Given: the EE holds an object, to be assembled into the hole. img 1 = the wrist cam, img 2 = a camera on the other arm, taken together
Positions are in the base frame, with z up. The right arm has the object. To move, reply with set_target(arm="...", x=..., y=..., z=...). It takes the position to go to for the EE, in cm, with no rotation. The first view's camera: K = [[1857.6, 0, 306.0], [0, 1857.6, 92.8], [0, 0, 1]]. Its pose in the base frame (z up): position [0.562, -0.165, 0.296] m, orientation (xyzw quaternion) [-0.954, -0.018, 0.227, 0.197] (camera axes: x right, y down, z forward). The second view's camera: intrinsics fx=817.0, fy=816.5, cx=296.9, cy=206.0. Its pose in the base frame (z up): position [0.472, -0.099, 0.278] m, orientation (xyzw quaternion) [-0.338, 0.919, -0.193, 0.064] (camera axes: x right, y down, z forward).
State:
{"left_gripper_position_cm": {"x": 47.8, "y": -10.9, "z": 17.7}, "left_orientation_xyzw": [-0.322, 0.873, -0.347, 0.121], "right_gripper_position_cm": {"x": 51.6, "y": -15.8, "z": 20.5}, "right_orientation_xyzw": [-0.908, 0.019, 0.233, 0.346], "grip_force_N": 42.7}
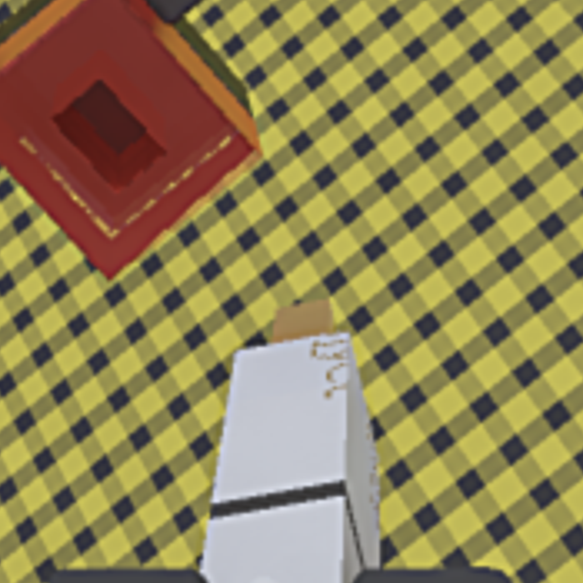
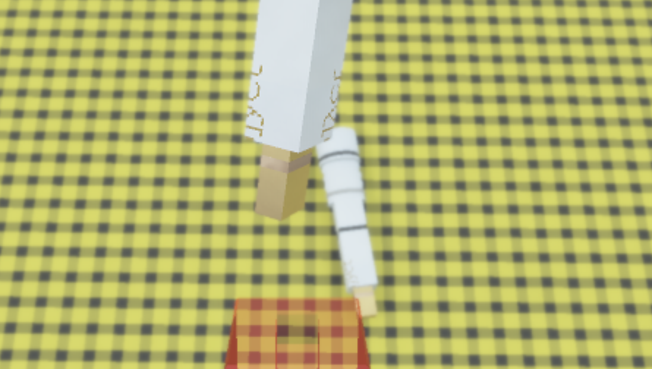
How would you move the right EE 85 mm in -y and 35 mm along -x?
set_target(arm="right", x=48.1, y=-24.3, z=20.5)
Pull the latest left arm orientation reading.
[-0.322, 0.873, -0.347, 0.121]
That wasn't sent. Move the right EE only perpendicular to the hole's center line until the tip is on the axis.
set_target(arm="right", x=50.6, y=-14.9, z=22.0)
